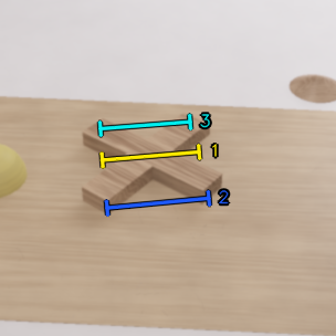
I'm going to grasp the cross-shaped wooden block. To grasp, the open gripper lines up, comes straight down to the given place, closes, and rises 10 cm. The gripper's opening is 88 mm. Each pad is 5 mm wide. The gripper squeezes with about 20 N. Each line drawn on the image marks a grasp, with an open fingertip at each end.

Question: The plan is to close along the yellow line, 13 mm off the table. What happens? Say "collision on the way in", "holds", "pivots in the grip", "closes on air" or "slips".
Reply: holds
